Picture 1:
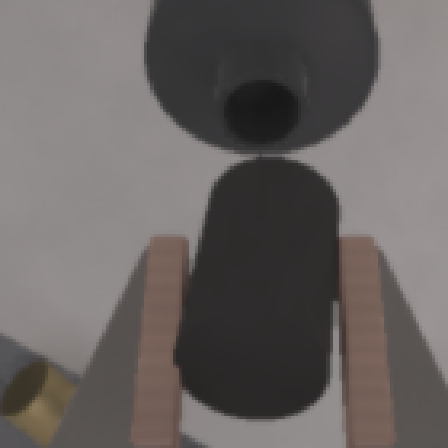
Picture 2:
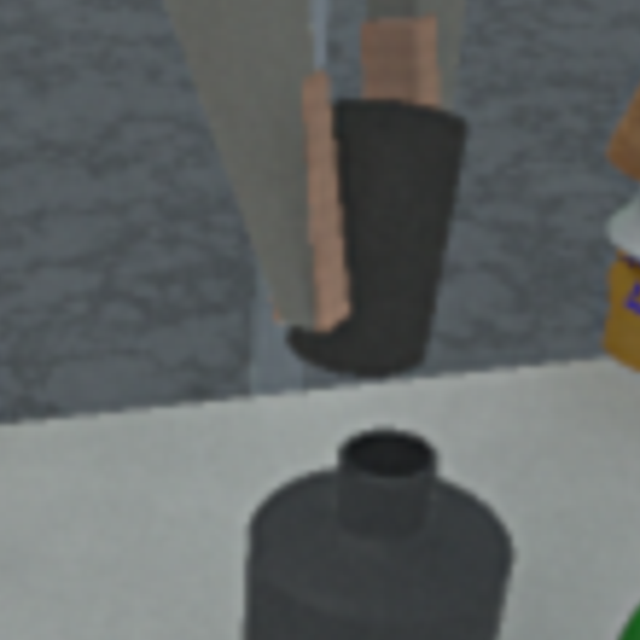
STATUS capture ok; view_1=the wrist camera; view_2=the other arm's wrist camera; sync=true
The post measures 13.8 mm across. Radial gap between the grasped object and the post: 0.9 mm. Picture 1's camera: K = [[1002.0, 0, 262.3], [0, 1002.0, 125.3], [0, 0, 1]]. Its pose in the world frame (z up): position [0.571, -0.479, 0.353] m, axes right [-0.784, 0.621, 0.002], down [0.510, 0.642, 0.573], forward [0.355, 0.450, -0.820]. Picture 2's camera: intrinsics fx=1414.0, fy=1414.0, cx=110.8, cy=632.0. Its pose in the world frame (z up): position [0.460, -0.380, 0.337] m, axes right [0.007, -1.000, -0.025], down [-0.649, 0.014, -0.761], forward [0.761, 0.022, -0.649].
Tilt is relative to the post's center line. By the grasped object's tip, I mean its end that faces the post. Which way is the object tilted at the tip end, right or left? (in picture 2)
Left
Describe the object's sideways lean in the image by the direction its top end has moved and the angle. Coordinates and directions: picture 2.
Right, 2.8°
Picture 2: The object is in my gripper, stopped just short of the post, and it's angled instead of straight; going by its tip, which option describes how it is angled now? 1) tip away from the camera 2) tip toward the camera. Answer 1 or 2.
2
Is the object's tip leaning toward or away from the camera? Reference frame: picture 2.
It's leaning toward the camera.
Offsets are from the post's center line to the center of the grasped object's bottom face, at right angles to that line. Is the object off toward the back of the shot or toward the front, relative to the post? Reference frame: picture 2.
Toward the back
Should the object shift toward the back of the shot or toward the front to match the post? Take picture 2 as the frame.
Toward the front
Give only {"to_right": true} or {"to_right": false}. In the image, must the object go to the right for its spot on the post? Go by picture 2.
{"to_right": true}
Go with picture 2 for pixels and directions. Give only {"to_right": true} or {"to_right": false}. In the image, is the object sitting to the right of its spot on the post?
{"to_right": false}
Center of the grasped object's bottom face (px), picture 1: (274, 207)
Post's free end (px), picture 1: (262, 112)
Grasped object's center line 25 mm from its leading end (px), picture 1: (254, 342)
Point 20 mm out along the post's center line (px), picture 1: (262, 198)
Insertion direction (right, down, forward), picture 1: [0.00, -0.57, 0.82]
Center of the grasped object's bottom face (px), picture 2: (356, 347)
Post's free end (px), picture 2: (389, 454)
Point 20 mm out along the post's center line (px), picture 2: (405, 321)
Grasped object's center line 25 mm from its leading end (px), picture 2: (385, 154)
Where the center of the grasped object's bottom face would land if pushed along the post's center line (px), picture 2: (346, 446)
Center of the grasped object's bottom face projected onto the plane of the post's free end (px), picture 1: (273, 143)
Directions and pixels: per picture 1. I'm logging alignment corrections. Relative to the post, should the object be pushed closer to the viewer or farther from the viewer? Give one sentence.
It should be pushed closer to the viewer.
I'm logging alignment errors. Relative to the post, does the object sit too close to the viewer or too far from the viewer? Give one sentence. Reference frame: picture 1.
It sits too far from the viewer.
